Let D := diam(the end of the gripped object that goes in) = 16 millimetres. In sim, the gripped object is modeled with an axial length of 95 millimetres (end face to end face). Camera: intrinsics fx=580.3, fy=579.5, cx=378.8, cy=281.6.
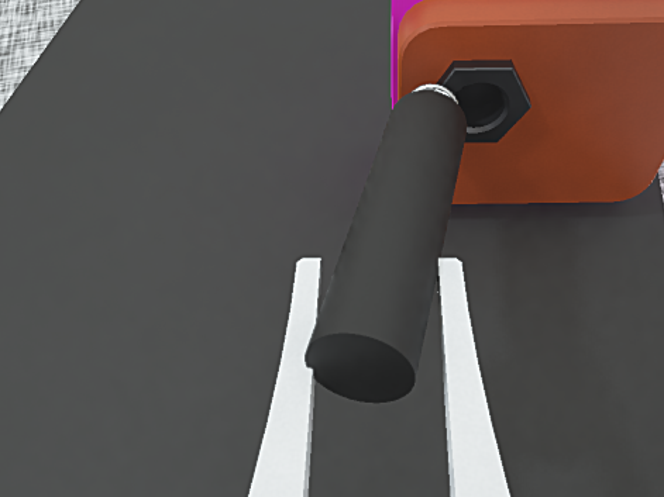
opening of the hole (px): (477, 108)
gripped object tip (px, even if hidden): (432, 108)
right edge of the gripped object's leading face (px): (457, 106)
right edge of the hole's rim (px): (505, 104)
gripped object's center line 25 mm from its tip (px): (419, 155)
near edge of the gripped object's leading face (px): (430, 85)
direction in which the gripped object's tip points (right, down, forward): [0.20, -0.70, 0.69]
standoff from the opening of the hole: 3.1 mm
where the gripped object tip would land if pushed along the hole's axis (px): (431, 101)
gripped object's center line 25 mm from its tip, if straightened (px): (437, 171)
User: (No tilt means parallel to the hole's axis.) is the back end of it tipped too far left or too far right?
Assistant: left
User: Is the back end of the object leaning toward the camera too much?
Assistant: Yes
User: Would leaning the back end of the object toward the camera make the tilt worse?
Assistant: Yes
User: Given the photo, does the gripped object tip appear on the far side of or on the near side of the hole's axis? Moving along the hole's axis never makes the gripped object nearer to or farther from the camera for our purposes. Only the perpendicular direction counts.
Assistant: near side
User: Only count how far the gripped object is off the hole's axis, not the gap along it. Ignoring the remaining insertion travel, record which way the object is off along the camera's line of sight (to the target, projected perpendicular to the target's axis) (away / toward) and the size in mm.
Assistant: Toward, 5.4 mm
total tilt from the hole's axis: 16°
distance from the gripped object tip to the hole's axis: 14.0 mm
